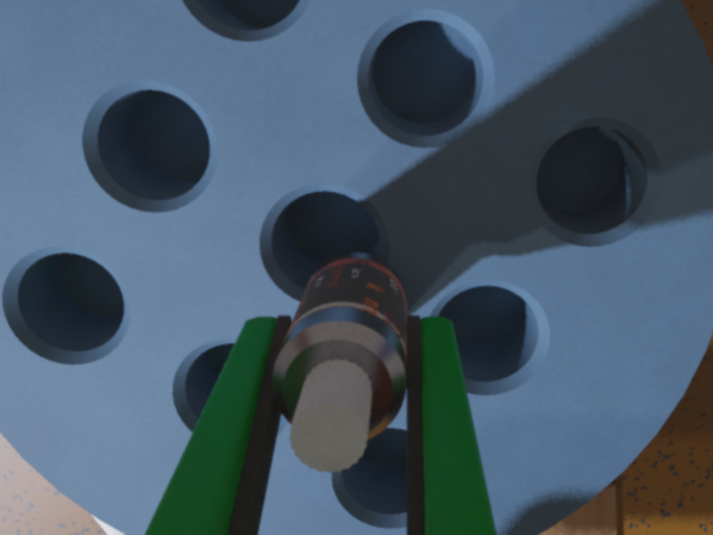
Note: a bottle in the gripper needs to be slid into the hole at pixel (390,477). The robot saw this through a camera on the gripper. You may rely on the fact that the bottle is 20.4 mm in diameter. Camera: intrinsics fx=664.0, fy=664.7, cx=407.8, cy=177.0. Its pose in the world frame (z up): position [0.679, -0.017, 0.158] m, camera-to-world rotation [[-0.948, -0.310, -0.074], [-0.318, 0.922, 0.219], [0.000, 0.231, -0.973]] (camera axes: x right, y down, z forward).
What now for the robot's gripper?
Shift the bottle 10.6 mm right and 41.7 mm farther from the camera. Then push it straight in.
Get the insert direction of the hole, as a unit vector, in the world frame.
[0.00, 0.00, -1.00]
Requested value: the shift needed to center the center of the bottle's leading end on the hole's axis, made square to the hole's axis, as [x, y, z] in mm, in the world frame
[-19.9, 38.2, 0.0]
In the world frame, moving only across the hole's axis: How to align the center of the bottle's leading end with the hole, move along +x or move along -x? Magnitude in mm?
-x, 19.9 mm
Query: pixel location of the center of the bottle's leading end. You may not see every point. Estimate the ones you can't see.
[356, 297]
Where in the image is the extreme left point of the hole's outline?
[340, 473]
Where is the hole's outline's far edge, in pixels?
[386, 520]
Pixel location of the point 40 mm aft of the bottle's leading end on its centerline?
[335, 401]
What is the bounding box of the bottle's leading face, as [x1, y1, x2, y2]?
[316, 259, 396, 334]
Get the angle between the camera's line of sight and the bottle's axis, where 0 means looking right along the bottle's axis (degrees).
22 degrees
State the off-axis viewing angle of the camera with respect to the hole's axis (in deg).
38 degrees
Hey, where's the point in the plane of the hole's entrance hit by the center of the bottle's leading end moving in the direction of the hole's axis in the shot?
[356, 296]
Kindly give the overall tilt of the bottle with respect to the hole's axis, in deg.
2 degrees
